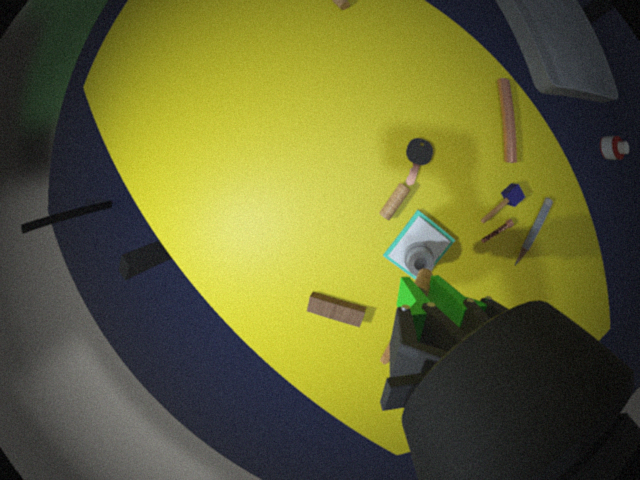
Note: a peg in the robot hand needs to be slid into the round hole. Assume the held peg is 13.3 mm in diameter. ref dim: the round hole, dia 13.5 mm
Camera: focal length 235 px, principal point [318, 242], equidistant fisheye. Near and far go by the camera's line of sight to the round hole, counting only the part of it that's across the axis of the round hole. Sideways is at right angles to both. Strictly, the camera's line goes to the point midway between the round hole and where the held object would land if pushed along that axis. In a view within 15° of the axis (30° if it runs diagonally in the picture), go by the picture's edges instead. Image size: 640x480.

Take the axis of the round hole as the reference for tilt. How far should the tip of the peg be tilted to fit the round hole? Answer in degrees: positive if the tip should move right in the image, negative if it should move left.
-15°
